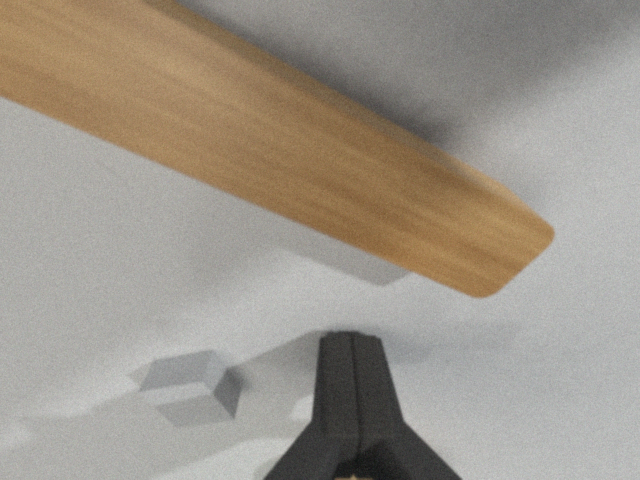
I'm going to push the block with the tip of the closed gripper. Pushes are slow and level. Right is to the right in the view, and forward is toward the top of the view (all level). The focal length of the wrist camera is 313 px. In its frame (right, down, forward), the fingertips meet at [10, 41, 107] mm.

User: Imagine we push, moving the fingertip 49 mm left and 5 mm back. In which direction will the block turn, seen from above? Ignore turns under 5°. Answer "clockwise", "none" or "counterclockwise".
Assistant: counterclockwise
